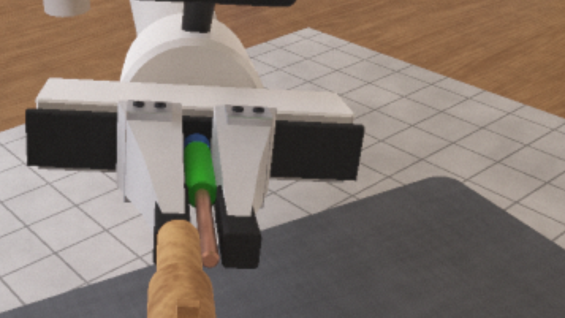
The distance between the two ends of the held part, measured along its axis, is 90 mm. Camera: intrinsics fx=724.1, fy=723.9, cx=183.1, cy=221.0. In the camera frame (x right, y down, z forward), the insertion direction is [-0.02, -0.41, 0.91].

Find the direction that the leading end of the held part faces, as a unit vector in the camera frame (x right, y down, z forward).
[-0.02, -0.41, 0.91]
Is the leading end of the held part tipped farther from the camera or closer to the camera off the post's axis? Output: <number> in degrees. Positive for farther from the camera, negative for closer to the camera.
0.0
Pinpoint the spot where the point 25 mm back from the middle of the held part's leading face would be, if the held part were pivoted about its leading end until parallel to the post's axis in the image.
(180,295)
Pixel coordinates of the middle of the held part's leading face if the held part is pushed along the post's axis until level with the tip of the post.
(176,188)
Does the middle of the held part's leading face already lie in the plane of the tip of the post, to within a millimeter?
no
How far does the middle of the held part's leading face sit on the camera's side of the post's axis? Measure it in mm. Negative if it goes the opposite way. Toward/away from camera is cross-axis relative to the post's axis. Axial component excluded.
21.6
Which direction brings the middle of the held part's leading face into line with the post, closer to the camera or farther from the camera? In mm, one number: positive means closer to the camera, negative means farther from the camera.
-21.6
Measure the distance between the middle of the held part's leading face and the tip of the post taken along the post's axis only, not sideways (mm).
29.6 mm
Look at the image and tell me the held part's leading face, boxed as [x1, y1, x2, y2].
[157, 219, 199, 257]
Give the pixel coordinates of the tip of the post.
(209,260)
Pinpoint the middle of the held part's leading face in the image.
(178,238)
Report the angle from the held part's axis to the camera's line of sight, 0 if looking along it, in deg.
25.5°
